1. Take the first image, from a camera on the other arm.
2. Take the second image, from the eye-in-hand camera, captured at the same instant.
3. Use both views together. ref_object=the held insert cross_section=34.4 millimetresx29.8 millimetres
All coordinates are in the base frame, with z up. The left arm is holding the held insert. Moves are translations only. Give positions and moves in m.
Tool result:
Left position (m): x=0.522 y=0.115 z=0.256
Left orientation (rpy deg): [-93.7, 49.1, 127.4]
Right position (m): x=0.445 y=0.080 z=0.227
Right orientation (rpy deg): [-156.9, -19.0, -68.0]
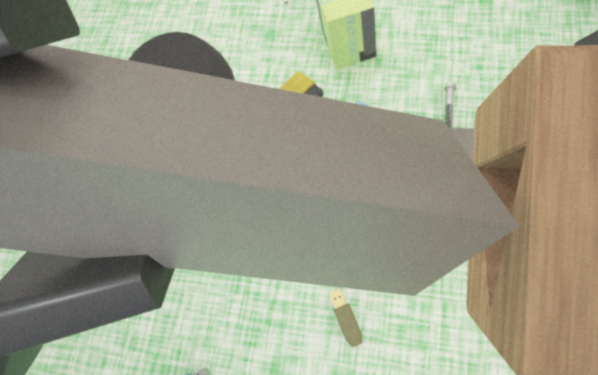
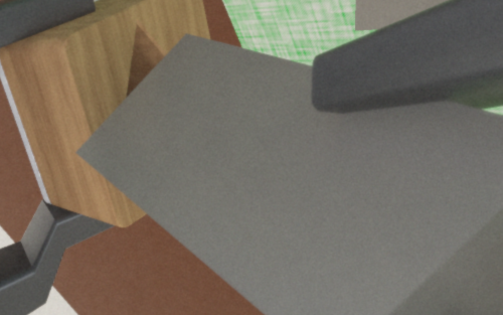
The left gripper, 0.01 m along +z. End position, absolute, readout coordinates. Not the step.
x=0.522 y=0.115 z=0.266
